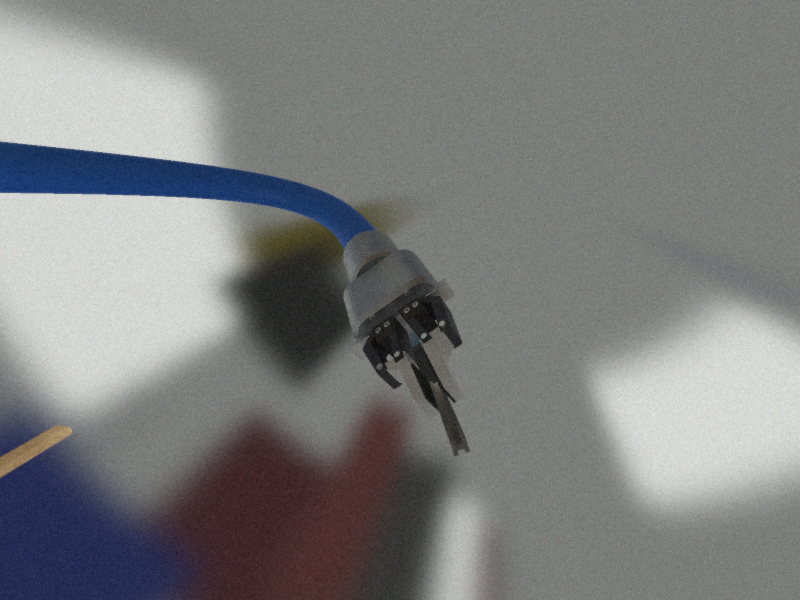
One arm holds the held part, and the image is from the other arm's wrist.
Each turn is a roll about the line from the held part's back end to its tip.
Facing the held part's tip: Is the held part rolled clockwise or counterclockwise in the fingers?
Clockwise

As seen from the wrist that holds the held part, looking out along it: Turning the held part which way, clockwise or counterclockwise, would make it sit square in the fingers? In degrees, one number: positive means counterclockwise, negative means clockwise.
-17.7
